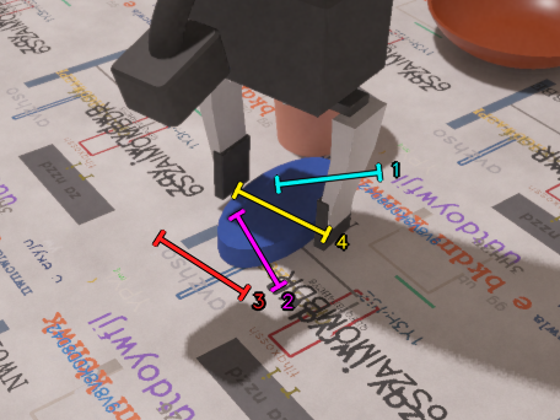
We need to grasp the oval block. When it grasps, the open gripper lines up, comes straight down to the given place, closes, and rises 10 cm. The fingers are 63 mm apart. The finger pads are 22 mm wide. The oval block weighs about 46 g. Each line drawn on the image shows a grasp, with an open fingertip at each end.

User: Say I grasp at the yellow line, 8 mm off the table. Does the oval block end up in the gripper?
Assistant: Yes.
